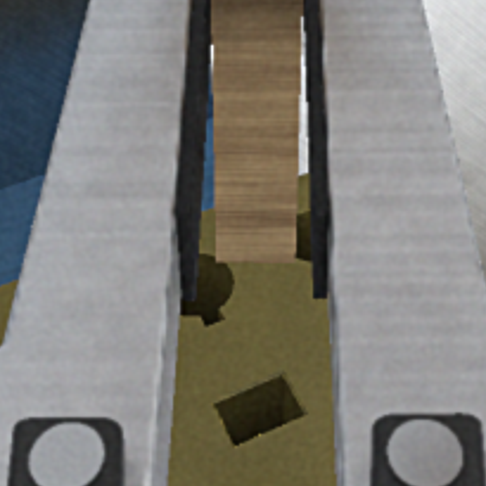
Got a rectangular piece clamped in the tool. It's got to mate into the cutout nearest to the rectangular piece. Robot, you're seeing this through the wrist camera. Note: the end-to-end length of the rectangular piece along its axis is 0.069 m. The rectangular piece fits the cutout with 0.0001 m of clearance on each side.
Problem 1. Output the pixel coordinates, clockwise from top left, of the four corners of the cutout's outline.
[213, 402], [282, 372], [304, 413], [234, 444]
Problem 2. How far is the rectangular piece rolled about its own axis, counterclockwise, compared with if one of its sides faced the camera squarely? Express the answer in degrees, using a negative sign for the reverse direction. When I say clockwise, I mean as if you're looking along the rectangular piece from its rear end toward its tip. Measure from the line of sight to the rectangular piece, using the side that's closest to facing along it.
0
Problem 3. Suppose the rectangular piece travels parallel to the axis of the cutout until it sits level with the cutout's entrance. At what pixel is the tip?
[261, 385]
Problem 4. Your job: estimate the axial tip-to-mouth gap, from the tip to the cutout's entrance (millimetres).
24.8
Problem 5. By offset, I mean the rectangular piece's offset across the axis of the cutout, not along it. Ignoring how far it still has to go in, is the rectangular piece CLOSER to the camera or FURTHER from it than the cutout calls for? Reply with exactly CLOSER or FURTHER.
FURTHER
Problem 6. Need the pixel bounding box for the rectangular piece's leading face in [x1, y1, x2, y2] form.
[216, 217, 295, 262]
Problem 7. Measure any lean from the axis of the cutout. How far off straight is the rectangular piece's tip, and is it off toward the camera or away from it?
7°, away from the camera
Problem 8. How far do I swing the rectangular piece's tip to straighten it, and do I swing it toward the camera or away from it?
7°, toward the camera
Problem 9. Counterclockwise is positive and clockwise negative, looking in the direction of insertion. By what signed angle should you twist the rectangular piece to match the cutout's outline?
+25°
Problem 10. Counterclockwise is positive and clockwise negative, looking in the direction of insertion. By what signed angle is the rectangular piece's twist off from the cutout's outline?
-25°
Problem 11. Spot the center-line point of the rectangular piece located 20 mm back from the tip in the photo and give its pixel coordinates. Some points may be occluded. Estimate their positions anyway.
[256, 122]
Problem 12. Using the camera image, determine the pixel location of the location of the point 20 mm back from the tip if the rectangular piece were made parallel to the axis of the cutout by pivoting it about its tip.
[251, 106]
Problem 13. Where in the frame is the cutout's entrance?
[259, 407]
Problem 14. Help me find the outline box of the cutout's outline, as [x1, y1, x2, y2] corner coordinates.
[213, 372, 304, 444]
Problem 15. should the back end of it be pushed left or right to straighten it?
left
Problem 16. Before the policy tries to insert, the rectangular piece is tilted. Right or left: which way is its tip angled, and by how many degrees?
Left, 2 degrees
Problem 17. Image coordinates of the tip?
[256, 239]
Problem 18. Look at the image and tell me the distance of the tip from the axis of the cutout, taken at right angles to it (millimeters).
3.0
